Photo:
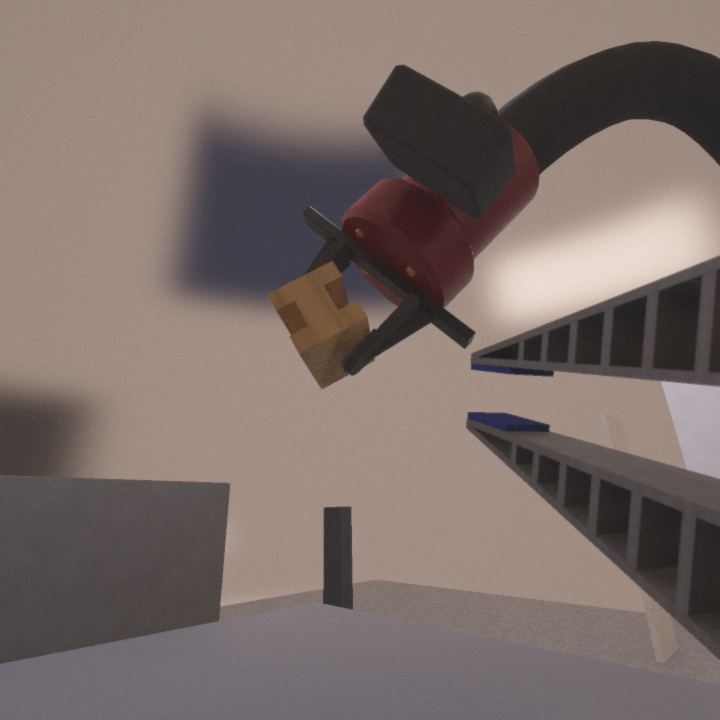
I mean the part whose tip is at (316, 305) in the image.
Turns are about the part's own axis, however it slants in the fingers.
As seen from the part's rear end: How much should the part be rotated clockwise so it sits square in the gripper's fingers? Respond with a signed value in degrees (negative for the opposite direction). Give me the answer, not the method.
18
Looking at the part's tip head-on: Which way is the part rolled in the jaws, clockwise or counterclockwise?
clockwise
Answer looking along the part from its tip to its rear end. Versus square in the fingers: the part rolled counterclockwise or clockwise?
clockwise
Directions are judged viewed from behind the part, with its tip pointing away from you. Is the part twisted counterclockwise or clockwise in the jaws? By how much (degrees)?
18° counterclockwise
